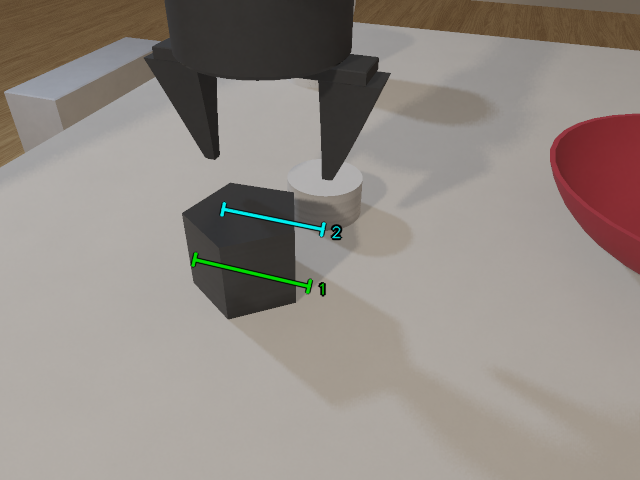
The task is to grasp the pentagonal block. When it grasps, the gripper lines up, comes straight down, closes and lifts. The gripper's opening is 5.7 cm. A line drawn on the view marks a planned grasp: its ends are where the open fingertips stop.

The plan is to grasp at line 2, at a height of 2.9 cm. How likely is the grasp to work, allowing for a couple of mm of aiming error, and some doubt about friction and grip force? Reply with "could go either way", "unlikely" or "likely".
likely
